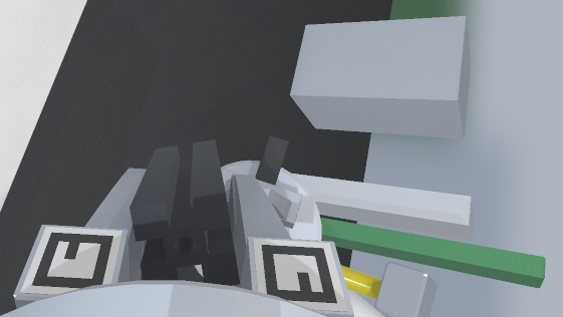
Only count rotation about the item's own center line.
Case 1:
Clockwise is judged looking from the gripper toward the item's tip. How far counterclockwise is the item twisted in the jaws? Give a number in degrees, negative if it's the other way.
13
